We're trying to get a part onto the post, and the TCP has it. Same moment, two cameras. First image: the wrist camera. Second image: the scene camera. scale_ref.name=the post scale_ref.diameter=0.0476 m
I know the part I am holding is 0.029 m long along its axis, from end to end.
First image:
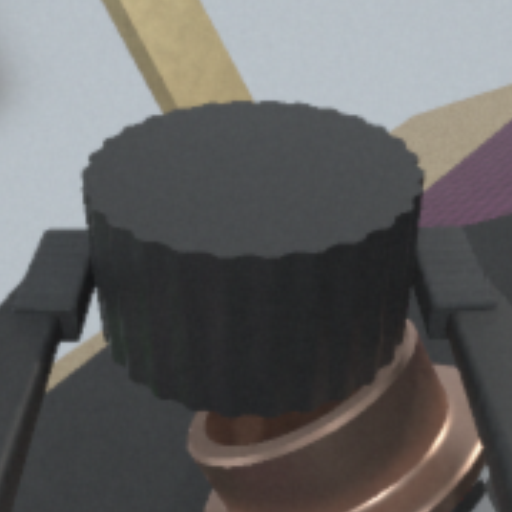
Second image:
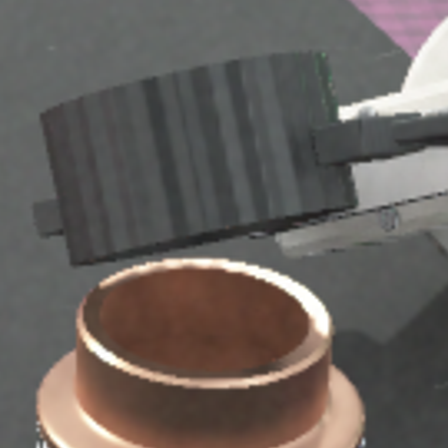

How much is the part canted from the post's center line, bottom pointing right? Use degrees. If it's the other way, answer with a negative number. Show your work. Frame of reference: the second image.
Bottom at (213, 236)
20 mm back along its center line: (191, 130)
If it were straight, that would be at (219, 139)
The difference has a component of 28.5 px left
At about 5.53 px/mm, that's 28.5 / 5.53 = 5.2 mm
Its tail end leans asin(5.2 / 20) = 15° that way, so its bottom points right
So: 15
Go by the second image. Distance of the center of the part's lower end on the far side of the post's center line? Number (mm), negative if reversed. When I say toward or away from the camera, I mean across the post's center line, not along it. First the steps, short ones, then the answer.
The second image: bottom at (213, 236), post at (204, 317)
The first image: bottom at (253, 309), post at (296, 379)
Let g be the gap along the axis, d the offset away from the second image's camera, and s the offset to the right in the second image
s ≈ 0.9 mm
In the second image it looks 14.9 mm out along the axis: 0.87 g + 0.49 d = 14.9
In the first image it looks 14.5 mm out along the axis: 0.93 g - 0.36 d - 0.11 s = 14.5
Solving: g = 16.3 mm, d = 1.5 mm
So: 1.5
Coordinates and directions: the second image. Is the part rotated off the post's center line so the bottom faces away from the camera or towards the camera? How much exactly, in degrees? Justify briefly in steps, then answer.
If it were straight, the part would be seen about 62° from end-on
It's seen about 92° from end-on
Its tail end leans 92 - 62 = 30° away from the camera, so its bottom points towards the camera
So: 30° towards
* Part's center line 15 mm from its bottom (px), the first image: (253, 236)
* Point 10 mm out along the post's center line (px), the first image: (271, 335)
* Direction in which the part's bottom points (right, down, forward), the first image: [0.01, 0.87, 0.49]
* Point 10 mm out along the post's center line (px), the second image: (207, 270)
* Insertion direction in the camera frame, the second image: [0.02, 0.87, 0.49]
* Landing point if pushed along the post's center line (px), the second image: (209, 313)
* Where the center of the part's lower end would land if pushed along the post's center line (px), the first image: (296, 383)
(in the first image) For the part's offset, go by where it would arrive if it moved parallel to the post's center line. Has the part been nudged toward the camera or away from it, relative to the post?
Toward it
